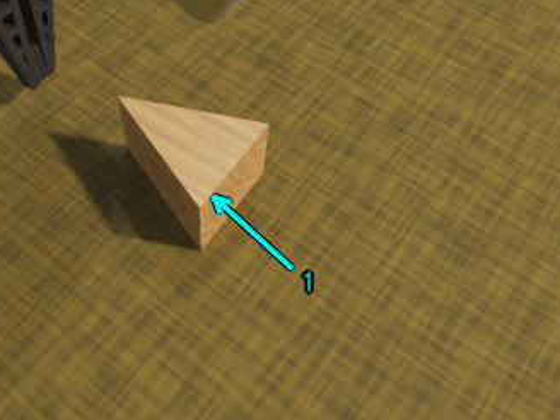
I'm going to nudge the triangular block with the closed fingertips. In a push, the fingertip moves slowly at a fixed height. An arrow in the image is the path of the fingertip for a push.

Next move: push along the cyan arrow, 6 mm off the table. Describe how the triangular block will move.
It slides along with almost no turn.
